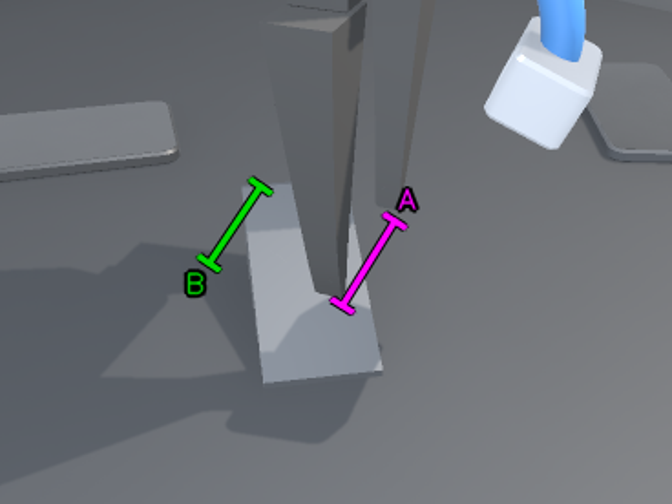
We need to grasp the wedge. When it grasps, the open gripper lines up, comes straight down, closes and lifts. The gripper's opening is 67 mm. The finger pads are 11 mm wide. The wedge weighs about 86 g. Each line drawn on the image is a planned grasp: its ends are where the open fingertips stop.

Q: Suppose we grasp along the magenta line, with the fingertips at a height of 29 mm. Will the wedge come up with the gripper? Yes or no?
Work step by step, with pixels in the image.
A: Open fingertips: [342, 305] and [394, 221]
Way in: clear.
Between the pads: nothing. They close 8 mm short of it.
Answer: No
